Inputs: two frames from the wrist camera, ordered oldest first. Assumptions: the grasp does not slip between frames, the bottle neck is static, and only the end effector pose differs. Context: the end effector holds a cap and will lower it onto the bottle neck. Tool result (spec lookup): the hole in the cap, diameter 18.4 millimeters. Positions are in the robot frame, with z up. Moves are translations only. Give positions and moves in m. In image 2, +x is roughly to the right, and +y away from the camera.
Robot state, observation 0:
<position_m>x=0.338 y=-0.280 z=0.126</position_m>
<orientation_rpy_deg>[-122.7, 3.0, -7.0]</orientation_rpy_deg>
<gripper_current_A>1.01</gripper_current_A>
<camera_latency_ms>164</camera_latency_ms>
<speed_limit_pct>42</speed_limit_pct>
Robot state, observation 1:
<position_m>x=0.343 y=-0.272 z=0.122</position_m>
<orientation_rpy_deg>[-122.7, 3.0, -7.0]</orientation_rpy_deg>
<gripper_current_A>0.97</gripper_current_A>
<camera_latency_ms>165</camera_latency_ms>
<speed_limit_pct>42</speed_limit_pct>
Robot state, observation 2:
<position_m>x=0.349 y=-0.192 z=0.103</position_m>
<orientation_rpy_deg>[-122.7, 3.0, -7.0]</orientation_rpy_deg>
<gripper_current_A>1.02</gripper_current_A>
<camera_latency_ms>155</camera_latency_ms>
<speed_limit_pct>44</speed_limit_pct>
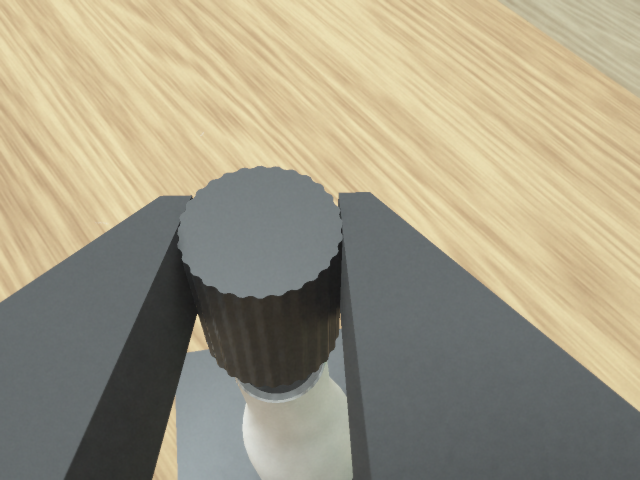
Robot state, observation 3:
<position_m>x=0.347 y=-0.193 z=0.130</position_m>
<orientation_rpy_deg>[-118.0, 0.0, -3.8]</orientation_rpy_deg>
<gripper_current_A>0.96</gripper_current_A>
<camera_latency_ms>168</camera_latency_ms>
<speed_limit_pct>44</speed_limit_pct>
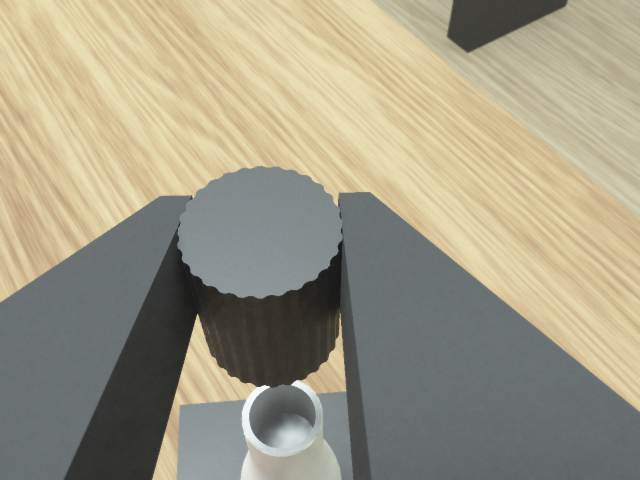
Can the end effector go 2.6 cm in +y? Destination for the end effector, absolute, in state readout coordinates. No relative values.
x=0.347 y=-0.167 z=0.130
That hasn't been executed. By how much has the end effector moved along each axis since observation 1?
x=0.004 y=0.079 z=0.008
